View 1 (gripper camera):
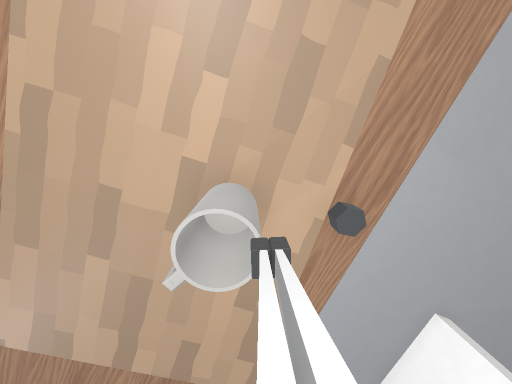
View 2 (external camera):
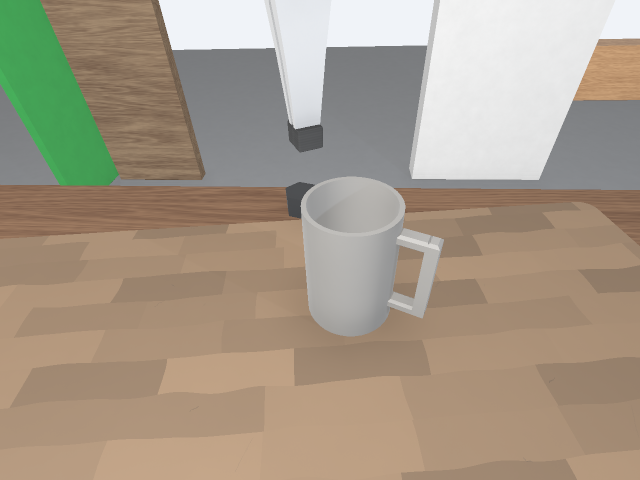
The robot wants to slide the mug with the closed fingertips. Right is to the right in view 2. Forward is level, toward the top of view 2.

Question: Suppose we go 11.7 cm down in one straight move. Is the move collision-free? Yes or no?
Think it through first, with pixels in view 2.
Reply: Path of the gripper's tip: (305, 143) to (313, 265)
Height above the table: 13.5 cm to 1.8 cm
After 3.3 cm, a finger hits the mug at (307, 192).
Answer: No
